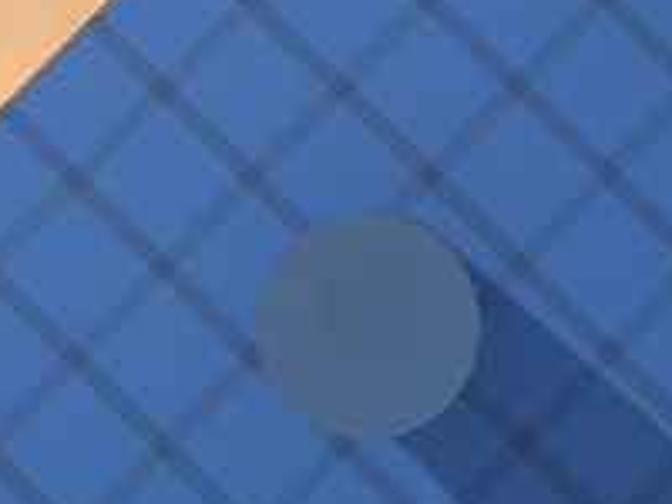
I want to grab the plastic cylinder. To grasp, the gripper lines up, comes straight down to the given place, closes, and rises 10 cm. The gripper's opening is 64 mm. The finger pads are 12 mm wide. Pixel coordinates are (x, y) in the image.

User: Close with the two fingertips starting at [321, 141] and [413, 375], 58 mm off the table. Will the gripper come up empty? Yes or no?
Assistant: Yes
